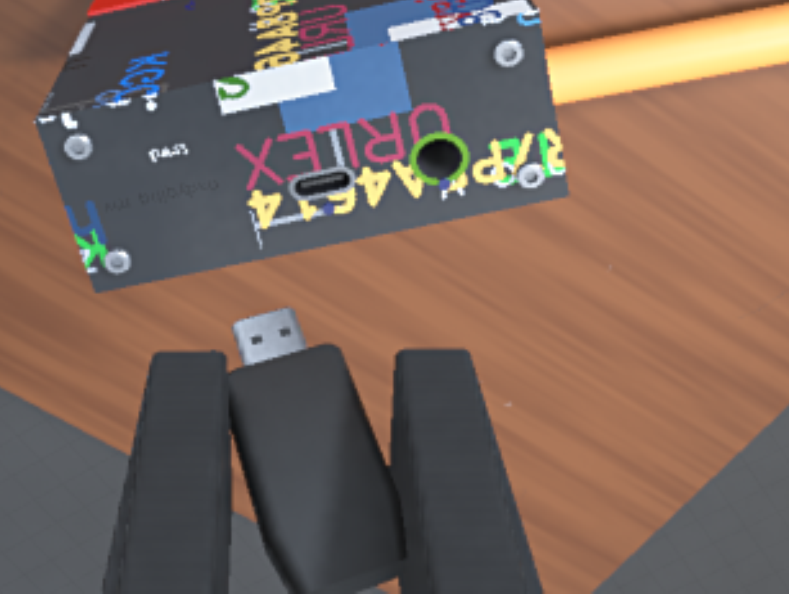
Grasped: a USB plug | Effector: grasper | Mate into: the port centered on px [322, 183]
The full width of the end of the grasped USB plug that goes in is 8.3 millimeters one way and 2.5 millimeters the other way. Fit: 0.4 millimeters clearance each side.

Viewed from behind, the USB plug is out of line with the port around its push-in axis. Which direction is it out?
Clockwise
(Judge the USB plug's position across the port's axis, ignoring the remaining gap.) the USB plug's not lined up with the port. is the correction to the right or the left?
to the right
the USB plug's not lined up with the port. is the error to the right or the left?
to the left
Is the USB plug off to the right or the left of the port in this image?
The left
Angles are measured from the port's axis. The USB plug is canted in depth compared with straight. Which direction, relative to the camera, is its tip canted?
Toward the camera
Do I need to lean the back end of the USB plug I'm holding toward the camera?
Yes.
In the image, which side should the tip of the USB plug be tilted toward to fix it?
Right
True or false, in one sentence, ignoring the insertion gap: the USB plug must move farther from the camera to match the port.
False, it must not move farther from the camera.
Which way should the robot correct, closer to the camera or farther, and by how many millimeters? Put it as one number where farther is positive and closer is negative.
-1.0 mm
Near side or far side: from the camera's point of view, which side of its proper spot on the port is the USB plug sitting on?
Far side
